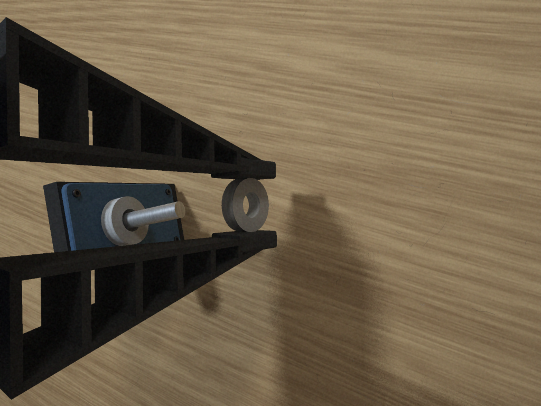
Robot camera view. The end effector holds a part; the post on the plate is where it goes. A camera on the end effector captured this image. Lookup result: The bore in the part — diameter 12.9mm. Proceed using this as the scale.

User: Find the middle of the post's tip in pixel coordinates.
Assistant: (180, 209)

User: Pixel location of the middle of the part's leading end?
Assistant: (240, 205)

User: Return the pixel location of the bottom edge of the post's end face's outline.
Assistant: (181, 217)

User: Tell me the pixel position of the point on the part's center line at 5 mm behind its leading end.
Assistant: (247, 205)

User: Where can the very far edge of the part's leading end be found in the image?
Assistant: (257, 202)

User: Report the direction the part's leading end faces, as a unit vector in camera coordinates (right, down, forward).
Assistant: [-0.79, 0.01, 0.62]

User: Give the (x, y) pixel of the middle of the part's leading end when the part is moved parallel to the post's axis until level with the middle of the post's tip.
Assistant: (191, 215)

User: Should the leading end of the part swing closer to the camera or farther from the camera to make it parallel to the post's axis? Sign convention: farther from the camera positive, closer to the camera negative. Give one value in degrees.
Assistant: -17

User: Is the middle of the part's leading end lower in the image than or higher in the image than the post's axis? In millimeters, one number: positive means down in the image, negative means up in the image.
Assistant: 4

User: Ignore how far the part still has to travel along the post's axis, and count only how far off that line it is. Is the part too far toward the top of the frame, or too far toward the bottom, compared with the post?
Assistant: Too far toward the bottom

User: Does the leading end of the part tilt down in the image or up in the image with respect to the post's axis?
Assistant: up

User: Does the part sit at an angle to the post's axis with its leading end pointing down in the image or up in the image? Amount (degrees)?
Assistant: 8° up

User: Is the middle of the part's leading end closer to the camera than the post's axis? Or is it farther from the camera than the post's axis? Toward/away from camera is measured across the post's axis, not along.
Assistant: farther
